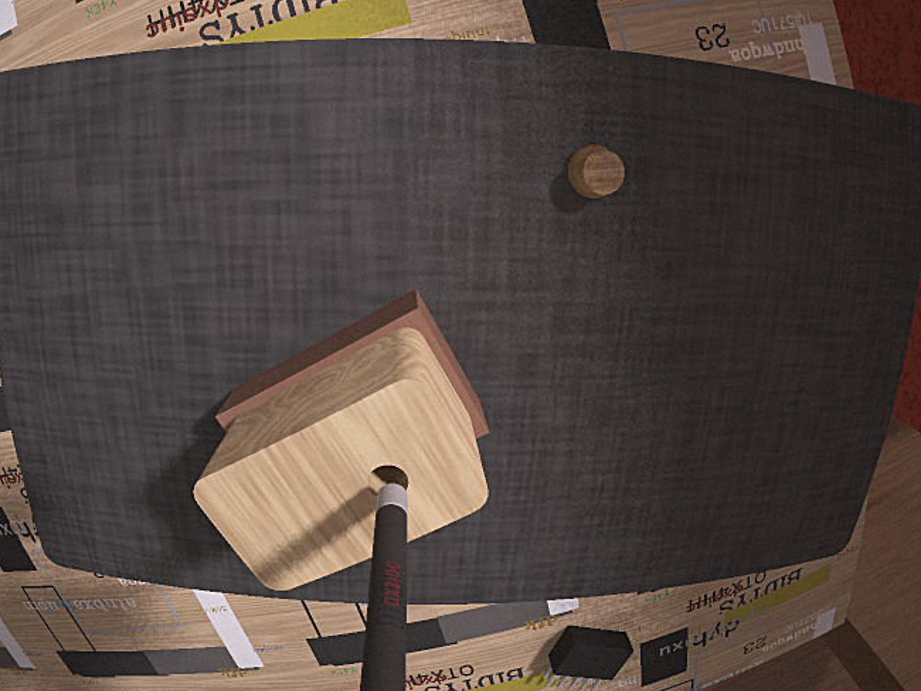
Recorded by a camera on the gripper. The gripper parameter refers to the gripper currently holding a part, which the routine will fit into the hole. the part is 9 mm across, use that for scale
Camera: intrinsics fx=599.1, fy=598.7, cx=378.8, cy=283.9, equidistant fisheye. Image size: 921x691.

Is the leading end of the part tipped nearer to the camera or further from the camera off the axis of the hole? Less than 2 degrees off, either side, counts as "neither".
neither
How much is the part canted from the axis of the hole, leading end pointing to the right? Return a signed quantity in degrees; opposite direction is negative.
0
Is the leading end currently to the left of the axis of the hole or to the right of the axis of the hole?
Right
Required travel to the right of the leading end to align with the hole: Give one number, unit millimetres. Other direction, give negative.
-1.5
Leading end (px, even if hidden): [392, 494]
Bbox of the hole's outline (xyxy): [367, 465, 408, 499]
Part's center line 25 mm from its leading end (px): [390, 543]
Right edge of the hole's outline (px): [408, 483]
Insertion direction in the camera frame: [0.04, -0.21, 0.98]
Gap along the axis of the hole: 7.3 mm
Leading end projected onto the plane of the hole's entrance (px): [392, 482]
